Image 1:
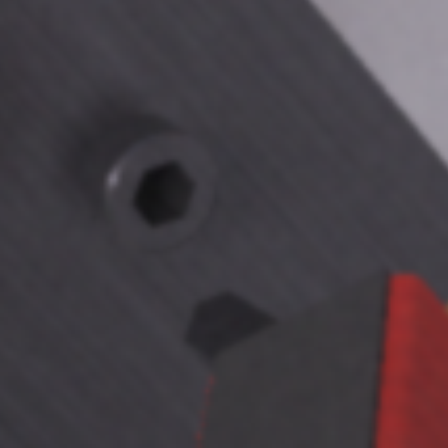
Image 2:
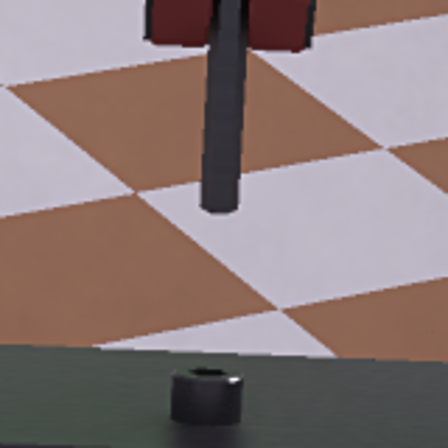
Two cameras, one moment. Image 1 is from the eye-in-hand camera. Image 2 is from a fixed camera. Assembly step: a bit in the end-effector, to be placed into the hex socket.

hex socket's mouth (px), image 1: (164, 194)
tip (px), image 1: (215, 326)
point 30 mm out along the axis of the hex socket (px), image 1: (312, 311)
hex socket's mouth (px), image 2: (208, 372)
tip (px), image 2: (218, 210)
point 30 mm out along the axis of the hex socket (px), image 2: (218, 161)
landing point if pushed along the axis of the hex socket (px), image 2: (210, 365)
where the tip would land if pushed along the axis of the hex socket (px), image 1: (114, 237)

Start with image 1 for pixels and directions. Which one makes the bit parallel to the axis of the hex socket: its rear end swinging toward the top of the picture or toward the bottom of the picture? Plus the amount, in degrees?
3° down

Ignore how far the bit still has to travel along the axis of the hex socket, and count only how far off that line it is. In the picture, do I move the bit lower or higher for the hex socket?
Move it higher in the picture.

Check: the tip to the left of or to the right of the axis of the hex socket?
left

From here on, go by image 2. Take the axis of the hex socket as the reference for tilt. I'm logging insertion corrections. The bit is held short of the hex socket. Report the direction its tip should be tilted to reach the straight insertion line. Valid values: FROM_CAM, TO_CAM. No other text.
TO_CAM

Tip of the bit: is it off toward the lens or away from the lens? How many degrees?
Away from the lens, 4°
